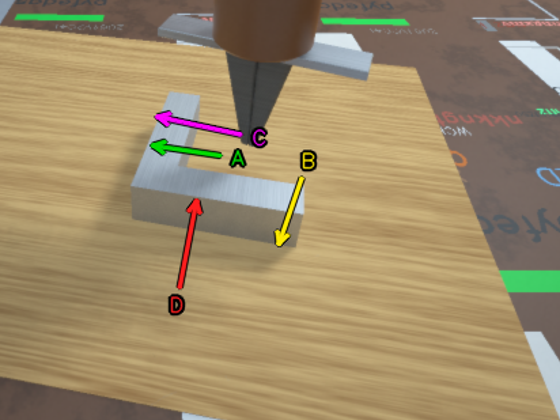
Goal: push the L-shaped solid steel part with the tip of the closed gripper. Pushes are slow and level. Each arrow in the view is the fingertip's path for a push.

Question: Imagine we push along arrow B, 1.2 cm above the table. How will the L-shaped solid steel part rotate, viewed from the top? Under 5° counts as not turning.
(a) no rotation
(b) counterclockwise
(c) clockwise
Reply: c
